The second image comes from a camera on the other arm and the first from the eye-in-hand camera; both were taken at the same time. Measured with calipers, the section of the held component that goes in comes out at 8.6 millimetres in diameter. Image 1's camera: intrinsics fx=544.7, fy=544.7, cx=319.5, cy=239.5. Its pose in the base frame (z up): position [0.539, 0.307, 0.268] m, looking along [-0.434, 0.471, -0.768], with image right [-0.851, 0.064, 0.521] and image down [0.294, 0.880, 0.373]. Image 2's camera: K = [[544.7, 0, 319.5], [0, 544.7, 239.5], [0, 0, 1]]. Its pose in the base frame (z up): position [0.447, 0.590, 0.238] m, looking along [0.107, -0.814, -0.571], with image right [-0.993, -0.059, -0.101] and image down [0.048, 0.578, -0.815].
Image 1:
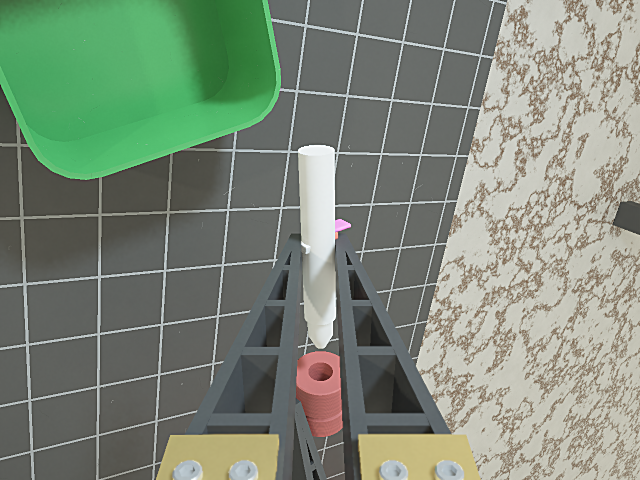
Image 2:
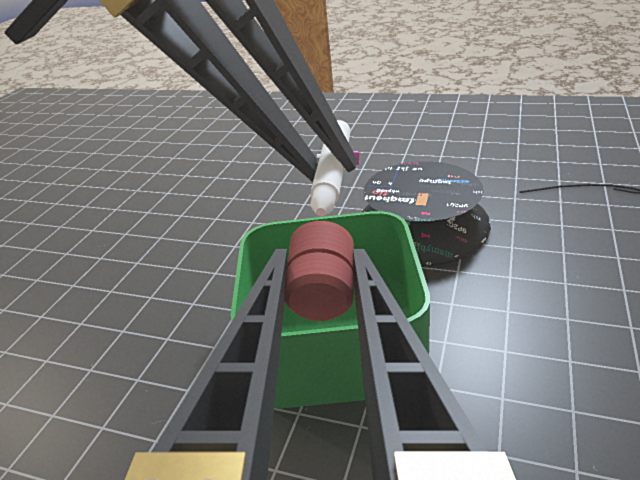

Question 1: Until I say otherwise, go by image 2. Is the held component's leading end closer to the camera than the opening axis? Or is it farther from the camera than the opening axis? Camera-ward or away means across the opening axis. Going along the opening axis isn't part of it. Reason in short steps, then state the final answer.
Image 2: tip at (320, 212), opening at (321, 244)
Image 1: tip at (320, 345), opening at (320, 371)
Let g be the gap along the axis, d the offset away from image 2's camera, and s the offset to the right in image 2
s ≈ -1.1 mm
In image 2 it looks 11.2 mm out along the axis: 0.68 g - 0.73 d = 11.2
In image 1 it looks 8.8 mm out along the axis: 0.67 g + 0.56 d + 0.48 s = 8.8
Solving: g = 15.0 mm, d = -1.3 mm
Answer: Closer

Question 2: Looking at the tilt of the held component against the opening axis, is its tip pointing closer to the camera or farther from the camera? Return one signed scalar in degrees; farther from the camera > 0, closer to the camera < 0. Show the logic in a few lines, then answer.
Tip at (320, 212)
30 mm back along its center line: (329, 172)
If it were straight, that would be at (324, 163)
The difference has a component of 7.8 px farther from the camera
At about 2.09 px/mm, that's 7.8 / 2.09 = 3.7 mm
Its back end leans asin(3.7 / 30) = 7° that way, so its tip points closer to the camera
Answer: -7

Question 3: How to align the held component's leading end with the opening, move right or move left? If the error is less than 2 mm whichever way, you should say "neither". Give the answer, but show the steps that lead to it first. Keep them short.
Tip at (320, 212), opening at (321, 244)
Gap along the axis ≈ 15.0 mm
Pushed straight in, it lands at (318, 240)
Its miss has a component of 3.3 px left
Scale that way ≈ 3.0 px/mm
Offset = 3.3 / 3.0 = 1.1 mm
Answer: neither

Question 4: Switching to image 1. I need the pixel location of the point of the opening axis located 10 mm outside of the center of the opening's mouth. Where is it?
(320, 352)

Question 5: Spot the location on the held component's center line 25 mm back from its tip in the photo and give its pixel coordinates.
(319, 283)

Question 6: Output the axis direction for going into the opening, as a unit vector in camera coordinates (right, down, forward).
[0.00, 0.83, 0.56]

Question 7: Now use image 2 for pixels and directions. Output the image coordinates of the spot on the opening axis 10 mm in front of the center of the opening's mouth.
(323, 224)

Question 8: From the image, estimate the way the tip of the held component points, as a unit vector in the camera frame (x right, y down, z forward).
[-0.12, 0.57, -0.81]

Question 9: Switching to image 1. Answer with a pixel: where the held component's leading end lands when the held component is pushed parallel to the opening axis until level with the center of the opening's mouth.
(320, 375)
